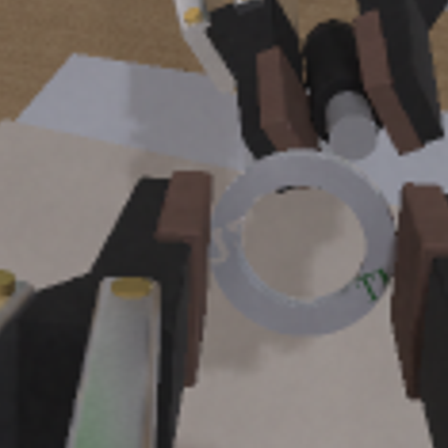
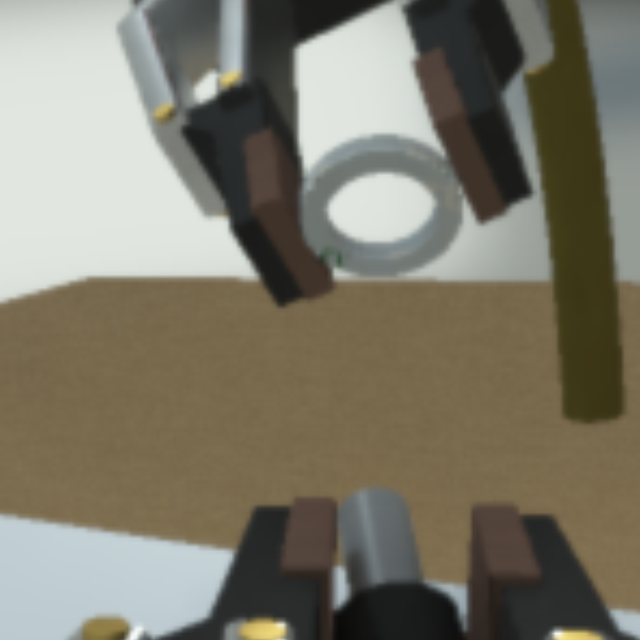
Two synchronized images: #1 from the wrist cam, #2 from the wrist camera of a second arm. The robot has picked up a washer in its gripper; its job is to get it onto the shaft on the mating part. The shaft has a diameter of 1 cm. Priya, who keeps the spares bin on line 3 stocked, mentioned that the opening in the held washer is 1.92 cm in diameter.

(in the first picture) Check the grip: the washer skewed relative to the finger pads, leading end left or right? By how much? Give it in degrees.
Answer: Can't tell exactly from this view: somewhere between 2° left and 27° right. A closer look or another angle would help.

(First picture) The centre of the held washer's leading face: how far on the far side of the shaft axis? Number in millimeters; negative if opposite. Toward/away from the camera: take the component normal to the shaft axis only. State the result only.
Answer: -4.5

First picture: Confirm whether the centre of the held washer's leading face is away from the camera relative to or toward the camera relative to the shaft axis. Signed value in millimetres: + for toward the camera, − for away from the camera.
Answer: 4.5

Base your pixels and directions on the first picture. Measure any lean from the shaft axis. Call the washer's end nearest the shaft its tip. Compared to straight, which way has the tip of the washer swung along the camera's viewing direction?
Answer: Away from the camera
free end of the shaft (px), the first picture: (353, 138)
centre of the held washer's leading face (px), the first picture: (304, 238)
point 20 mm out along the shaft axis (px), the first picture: (360, 168)
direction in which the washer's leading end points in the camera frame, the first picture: [0.14, -0.18, 0.97]
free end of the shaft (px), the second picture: (373, 513)
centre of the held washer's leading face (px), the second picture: (382, 218)
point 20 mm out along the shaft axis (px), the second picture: (355, 418)
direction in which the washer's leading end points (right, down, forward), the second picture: [0.04, 0.74, -0.67]
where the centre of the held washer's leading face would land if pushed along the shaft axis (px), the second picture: (445, 471)
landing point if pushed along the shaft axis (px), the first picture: (297, 124)
